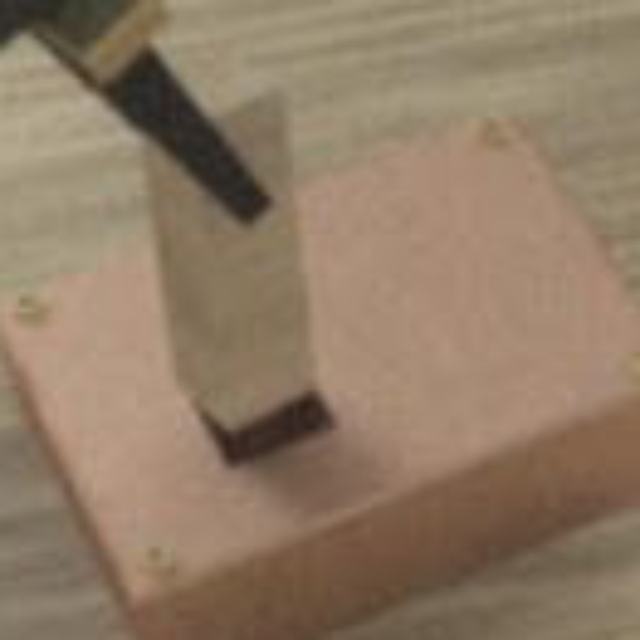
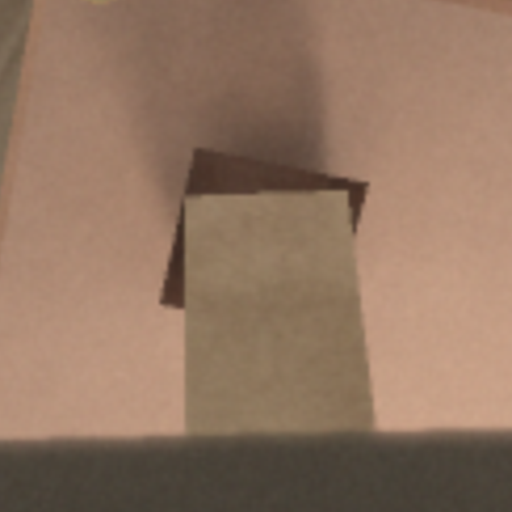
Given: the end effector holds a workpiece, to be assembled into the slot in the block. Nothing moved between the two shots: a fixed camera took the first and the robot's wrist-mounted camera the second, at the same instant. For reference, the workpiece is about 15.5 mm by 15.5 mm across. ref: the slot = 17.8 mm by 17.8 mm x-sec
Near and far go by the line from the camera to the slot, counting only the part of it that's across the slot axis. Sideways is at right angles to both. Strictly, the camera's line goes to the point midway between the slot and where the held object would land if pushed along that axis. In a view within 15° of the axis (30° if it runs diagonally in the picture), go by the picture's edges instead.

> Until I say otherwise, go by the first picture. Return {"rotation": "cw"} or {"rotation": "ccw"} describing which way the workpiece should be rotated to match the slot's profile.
{"rotation": "cw"}
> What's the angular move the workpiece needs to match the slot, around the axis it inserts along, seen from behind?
14 degrees clockwise
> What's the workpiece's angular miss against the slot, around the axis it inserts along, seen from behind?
14 degrees counterclockwise
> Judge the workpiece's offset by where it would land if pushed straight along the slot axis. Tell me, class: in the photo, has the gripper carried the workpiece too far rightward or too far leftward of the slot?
It has carried it too far leftward.
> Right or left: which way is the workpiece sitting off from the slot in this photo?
left
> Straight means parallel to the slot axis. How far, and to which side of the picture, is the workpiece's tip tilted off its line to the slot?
5° to the left
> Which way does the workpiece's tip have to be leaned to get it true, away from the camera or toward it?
Away
